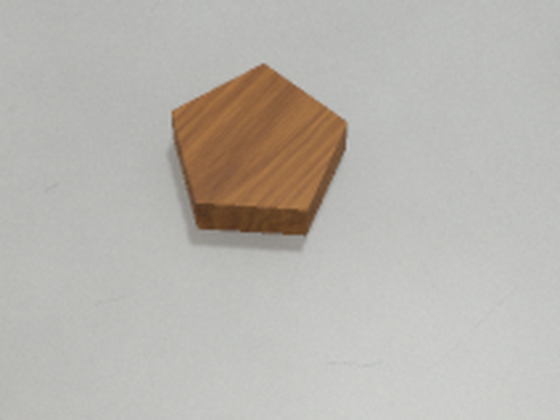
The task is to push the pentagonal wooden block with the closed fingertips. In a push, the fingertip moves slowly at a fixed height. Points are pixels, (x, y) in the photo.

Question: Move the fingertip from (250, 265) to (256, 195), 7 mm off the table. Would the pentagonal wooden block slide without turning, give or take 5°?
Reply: Yes.
